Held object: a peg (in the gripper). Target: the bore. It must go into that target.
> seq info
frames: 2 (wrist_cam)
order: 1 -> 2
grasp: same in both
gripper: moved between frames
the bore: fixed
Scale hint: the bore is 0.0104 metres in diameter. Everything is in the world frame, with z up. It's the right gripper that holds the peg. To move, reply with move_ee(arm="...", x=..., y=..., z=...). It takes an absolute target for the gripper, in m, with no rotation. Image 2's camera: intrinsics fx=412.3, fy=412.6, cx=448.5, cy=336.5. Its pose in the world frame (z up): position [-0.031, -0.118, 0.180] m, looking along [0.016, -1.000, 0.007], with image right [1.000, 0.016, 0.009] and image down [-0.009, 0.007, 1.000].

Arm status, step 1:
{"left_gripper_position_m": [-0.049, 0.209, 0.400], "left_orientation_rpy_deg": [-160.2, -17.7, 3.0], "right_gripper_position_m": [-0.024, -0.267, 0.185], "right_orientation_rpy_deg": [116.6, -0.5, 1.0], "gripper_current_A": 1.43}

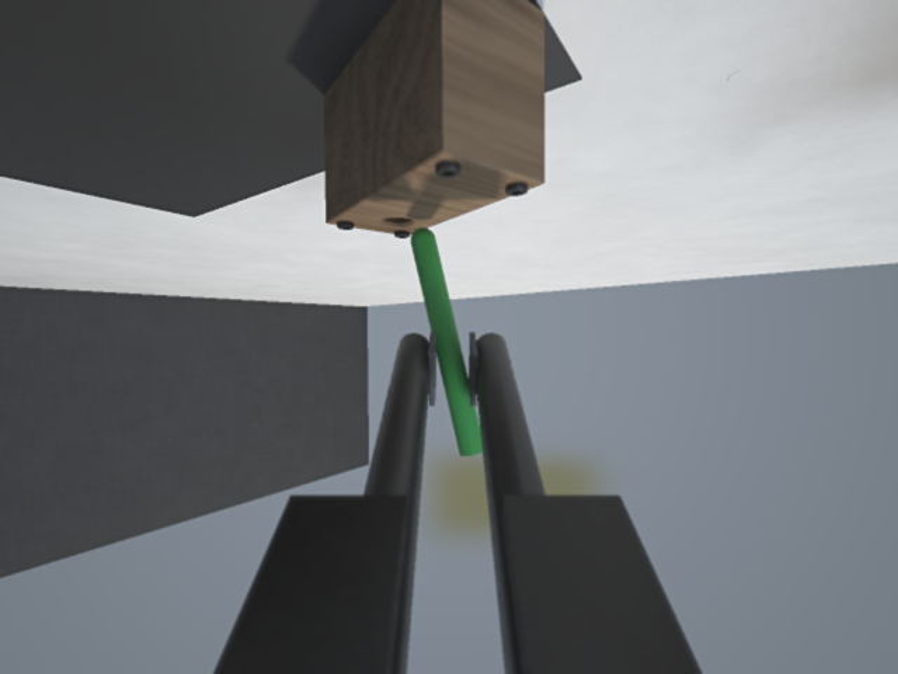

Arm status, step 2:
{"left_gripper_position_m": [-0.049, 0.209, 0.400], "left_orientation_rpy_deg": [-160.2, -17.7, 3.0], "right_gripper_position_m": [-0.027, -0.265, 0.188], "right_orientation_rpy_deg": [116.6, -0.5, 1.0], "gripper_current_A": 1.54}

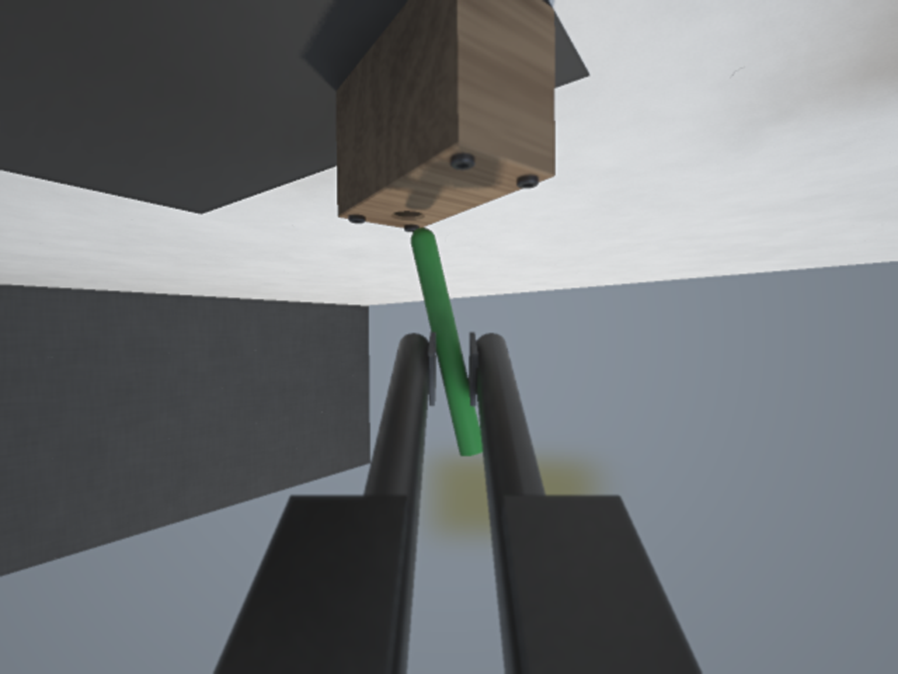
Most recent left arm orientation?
[-160.2, -17.7, 3.0]
